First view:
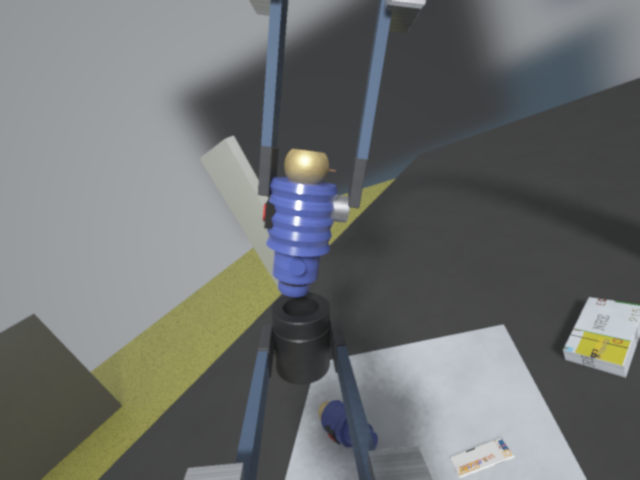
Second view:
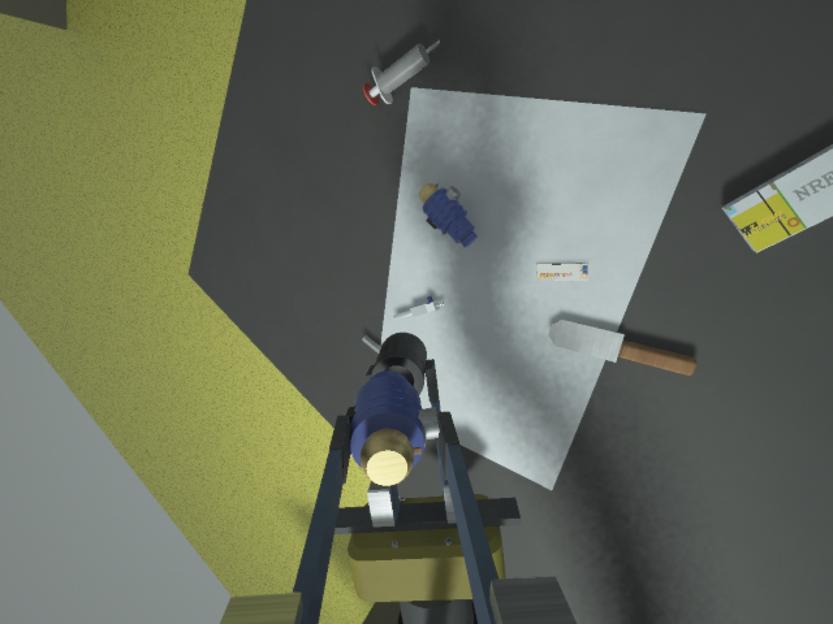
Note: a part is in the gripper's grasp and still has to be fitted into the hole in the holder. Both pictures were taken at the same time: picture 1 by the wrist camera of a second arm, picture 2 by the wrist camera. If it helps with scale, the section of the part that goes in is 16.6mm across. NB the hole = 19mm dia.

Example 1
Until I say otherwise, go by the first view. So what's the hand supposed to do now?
Swing the part's rear end 8° left, pivoting on its leading end. Move the part 3.5 mm right and 3.2 mm to the near side. Then push it straight in.
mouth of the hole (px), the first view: [300, 306]
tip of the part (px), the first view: [293, 289]
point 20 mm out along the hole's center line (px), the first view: [299, 271]
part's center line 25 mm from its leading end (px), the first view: [298, 244]
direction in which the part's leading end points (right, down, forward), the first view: [-0.12, 0.95, 0.28]
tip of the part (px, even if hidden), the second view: [388, 383]
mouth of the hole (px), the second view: [397, 380]
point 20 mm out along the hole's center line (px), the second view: [392, 399]
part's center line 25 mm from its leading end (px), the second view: [388, 406]
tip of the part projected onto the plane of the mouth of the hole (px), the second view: [390, 376]
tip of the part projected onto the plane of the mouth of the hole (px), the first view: [294, 303]
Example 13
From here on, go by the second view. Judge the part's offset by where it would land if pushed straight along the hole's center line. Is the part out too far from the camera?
No
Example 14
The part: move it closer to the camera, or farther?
Farther
